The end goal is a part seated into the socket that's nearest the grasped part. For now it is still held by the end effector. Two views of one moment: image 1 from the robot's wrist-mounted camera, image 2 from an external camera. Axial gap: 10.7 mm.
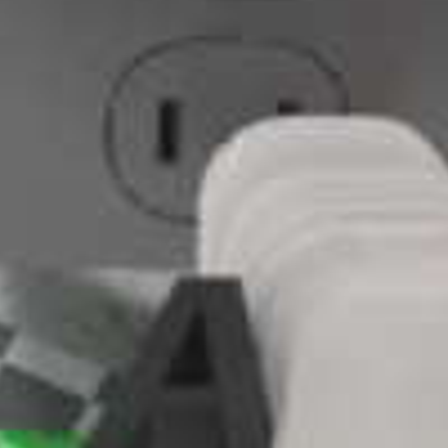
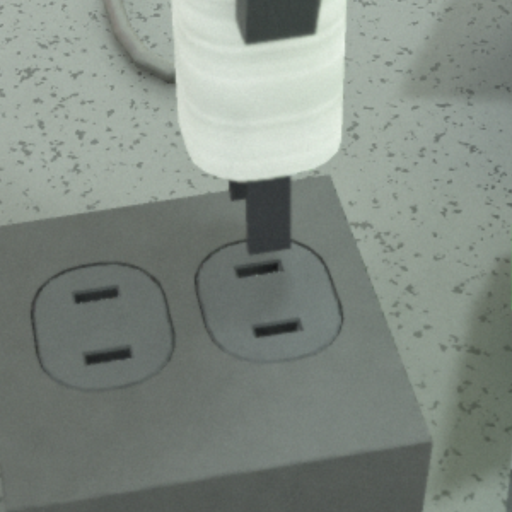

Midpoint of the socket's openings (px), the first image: (226, 132)
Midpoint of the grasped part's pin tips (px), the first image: (289, 164)
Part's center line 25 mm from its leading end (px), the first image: (334, 250)
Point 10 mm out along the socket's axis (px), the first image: (234, 161)
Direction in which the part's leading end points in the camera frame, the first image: [-0.02, -0.31, 0.95]
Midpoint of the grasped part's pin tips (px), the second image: (259, 223)
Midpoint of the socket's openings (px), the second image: (267, 297)
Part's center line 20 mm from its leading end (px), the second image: (257, 117)
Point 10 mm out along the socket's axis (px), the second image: (268, 252)
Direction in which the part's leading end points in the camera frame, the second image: [0.08, 0.74, 0.67]
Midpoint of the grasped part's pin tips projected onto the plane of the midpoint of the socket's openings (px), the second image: (259, 271)
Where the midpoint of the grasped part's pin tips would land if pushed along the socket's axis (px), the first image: (278, 132)
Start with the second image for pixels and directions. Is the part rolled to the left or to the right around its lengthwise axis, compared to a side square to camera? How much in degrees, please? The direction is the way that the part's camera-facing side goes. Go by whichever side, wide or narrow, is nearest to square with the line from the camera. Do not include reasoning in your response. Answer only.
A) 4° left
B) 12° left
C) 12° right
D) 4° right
C
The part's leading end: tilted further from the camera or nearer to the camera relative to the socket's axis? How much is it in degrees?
3° nearer
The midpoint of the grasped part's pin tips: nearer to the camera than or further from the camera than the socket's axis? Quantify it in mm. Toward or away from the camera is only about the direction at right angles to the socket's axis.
5.4 mm further
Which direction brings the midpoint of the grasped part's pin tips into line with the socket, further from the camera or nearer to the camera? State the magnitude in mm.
5.4 mm nearer
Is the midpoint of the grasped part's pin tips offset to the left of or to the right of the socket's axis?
Left
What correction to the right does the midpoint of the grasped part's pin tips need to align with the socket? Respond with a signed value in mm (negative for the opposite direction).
1.4
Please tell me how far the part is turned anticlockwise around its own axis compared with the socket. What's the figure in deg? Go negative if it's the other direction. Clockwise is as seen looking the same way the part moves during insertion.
0
